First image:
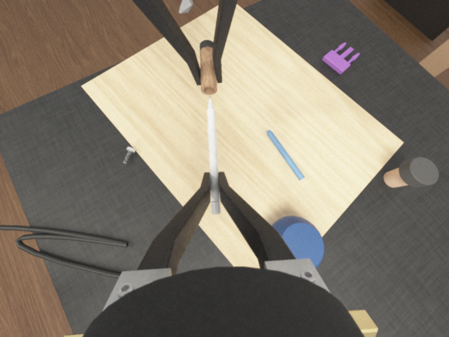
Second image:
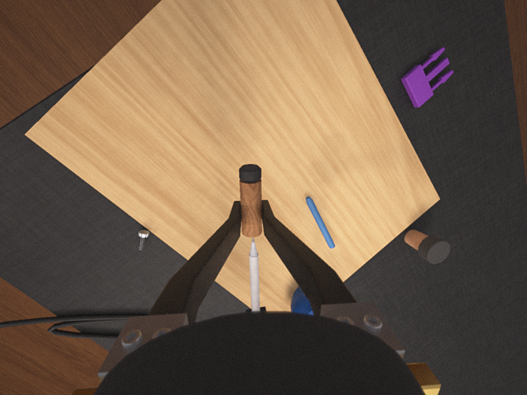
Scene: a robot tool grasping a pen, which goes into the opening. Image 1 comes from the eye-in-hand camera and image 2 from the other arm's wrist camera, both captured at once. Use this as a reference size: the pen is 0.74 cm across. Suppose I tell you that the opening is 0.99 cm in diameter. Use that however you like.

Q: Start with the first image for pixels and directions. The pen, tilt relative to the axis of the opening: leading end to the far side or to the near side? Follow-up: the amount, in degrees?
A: 0 degrees
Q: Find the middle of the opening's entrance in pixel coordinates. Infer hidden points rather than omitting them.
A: [209, 90]
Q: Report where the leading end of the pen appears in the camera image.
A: [210, 95]
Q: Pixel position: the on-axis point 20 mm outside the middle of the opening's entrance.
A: [209, 109]
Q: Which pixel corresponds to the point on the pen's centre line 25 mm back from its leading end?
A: [211, 120]
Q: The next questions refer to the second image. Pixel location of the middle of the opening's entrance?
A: [252, 231]
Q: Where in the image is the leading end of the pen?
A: [253, 237]
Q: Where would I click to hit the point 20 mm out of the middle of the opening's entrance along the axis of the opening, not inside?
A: [252, 254]
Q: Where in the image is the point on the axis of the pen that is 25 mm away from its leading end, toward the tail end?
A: [254, 263]
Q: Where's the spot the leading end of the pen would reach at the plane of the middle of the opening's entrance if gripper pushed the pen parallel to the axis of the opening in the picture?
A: [252, 231]
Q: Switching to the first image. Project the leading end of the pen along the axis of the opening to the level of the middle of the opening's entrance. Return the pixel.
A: [209, 90]
